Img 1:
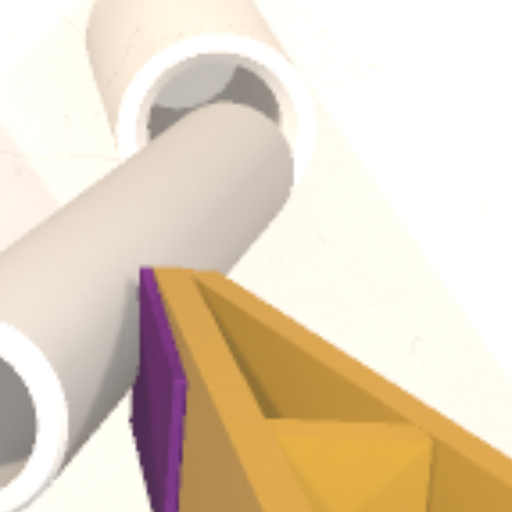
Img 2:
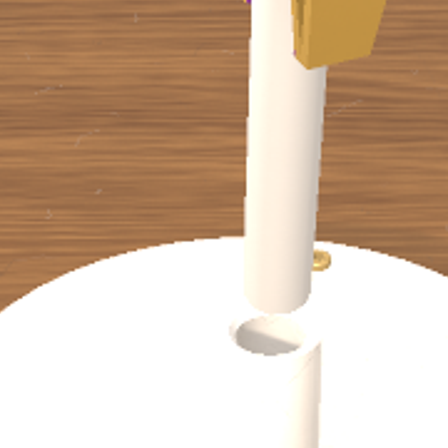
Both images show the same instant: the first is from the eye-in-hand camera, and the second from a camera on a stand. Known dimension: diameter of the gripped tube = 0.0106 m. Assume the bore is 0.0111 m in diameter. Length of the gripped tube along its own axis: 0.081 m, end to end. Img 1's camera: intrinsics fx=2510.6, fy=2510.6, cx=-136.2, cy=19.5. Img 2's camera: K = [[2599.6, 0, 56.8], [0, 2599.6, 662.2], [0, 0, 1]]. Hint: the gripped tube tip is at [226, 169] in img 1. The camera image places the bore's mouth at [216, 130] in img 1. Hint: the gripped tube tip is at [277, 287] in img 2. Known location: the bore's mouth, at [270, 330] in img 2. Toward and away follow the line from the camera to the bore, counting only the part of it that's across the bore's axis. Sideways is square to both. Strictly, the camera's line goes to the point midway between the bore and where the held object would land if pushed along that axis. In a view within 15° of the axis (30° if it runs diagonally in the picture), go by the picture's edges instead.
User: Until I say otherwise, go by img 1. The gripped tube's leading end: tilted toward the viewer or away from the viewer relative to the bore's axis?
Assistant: away
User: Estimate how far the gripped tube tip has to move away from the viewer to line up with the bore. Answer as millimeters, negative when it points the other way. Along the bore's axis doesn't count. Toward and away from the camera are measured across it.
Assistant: -1
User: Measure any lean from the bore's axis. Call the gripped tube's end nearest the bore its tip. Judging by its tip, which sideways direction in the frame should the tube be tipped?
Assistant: Left
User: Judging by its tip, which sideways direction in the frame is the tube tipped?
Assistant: Right
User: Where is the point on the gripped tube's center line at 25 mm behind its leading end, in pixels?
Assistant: [169, 222]
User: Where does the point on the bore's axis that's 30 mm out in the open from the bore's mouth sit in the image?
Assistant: [270, 246]
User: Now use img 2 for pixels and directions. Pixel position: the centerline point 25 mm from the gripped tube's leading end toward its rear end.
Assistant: [282, 185]
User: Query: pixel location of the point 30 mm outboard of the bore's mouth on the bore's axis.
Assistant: [273, 167]
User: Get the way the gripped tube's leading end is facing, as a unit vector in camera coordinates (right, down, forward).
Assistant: [0.04, 0.47, 0.88]
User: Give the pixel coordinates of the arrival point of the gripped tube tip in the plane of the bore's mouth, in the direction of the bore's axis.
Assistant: [276, 329]
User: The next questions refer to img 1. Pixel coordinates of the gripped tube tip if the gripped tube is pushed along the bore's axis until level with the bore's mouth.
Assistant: [214, 141]
